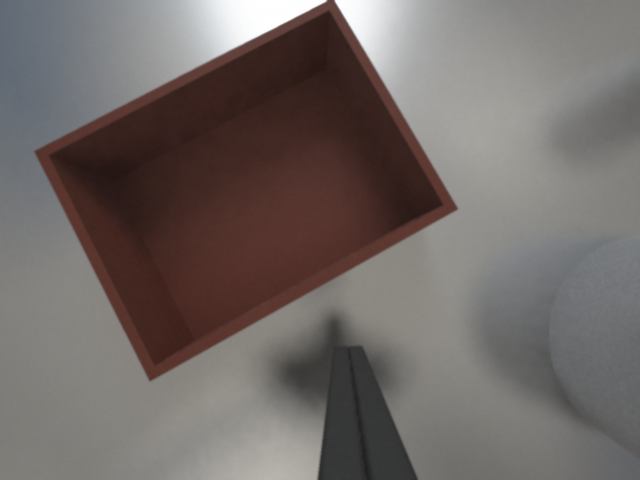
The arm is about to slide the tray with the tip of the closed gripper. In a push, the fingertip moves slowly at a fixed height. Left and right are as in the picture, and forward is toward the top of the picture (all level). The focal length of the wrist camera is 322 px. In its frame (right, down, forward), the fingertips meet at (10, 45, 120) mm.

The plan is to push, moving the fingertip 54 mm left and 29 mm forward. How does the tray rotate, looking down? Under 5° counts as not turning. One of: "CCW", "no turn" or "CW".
CW

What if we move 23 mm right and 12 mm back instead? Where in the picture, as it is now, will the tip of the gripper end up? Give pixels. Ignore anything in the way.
(410, 393)

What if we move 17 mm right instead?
(394, 360)
